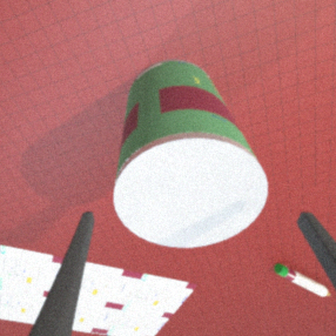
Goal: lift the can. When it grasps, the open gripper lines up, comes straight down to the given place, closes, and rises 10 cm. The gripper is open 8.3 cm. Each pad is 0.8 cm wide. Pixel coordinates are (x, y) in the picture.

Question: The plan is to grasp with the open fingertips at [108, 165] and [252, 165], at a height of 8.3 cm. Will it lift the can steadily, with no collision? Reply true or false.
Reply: true
